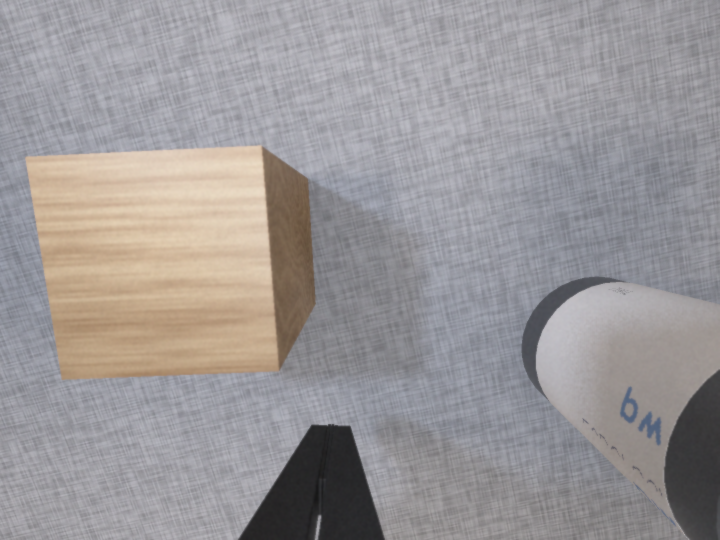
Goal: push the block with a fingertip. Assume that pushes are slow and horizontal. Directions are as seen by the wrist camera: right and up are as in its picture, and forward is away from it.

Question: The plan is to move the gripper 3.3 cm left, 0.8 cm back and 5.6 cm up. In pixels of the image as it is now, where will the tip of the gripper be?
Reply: [236, 289]

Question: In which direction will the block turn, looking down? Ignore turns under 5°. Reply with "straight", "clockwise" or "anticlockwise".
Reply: straight
